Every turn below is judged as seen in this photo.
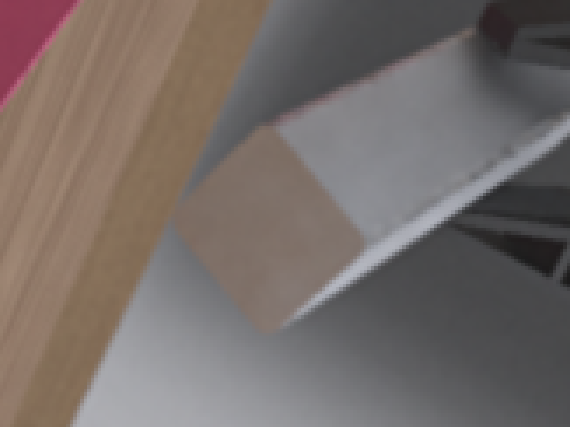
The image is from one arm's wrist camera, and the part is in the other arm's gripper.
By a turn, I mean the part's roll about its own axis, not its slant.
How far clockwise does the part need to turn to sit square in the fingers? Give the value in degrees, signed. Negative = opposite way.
-23
